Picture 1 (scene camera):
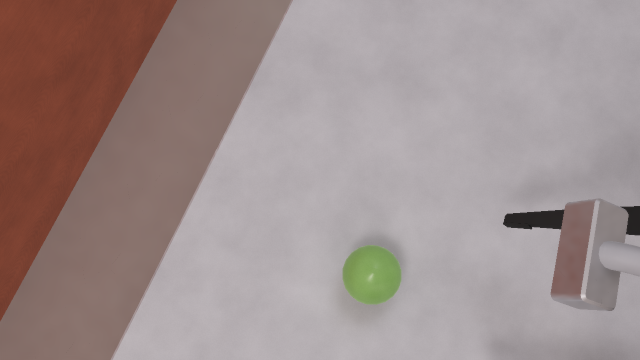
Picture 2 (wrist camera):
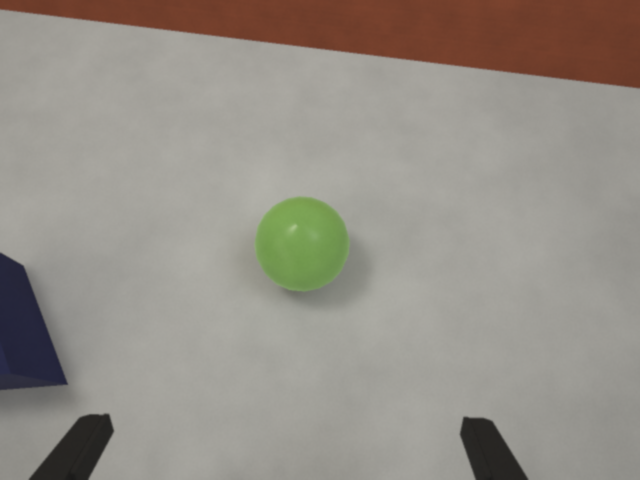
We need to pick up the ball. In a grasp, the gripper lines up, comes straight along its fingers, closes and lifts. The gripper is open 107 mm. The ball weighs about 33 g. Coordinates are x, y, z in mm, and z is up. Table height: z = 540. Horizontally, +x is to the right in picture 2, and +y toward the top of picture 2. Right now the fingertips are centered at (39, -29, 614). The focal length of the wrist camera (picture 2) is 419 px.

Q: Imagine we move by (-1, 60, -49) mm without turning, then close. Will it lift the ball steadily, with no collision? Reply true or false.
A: false

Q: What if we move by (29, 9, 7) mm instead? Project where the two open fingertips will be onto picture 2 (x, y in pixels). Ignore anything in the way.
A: (204, 389) and (560, 393)

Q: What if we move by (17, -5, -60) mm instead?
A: (210, 436) and (458, 438)

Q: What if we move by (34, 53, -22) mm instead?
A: (245, 282) and (508, 284)

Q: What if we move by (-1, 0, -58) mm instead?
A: (169, 424) and (417, 427)
